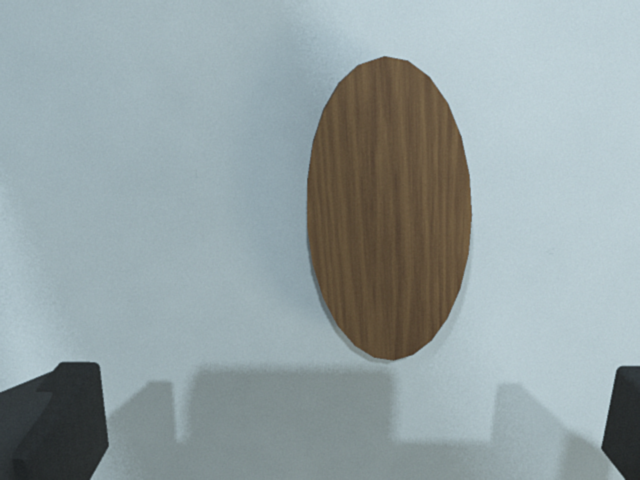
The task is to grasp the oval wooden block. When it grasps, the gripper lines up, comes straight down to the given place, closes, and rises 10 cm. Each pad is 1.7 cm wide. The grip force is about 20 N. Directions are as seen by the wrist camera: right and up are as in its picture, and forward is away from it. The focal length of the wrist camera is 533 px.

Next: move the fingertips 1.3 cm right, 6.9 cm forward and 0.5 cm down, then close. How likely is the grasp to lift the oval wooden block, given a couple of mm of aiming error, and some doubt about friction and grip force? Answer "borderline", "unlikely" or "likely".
borderline

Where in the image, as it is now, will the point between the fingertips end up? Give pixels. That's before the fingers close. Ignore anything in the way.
(383, 356)
